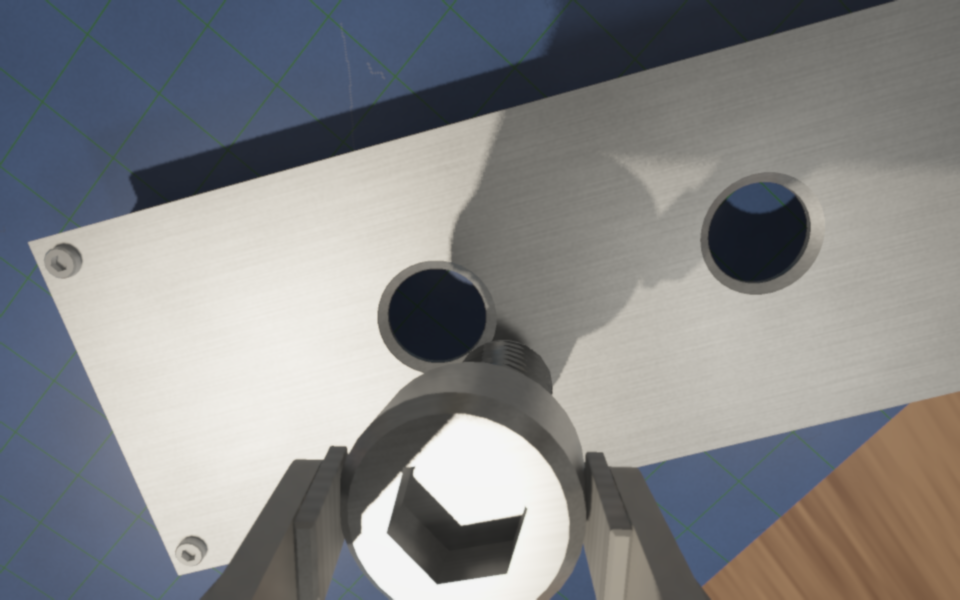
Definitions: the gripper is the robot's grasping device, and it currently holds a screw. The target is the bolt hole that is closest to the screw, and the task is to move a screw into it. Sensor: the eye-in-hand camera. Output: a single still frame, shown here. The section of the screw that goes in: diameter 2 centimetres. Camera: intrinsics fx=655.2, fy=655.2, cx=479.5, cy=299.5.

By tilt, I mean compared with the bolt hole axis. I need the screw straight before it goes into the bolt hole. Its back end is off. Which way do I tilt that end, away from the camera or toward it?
Away from the camera.

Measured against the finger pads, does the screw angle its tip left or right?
right

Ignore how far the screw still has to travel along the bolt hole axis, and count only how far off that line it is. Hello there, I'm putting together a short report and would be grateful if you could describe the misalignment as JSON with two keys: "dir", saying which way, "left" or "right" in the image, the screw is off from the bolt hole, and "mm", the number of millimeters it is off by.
{"dir": "right", "mm": 15}

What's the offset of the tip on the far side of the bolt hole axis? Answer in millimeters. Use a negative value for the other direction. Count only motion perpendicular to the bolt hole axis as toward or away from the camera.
12

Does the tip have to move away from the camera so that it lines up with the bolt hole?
no
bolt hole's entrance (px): (436, 318)
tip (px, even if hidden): (504, 385)
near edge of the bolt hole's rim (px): (438, 270)
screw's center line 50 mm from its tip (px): (462, 500)
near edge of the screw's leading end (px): (507, 342)
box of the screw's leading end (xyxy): [461, 342, 549, 428]
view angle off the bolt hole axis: 17°
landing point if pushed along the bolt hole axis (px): (503, 375)
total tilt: 10°
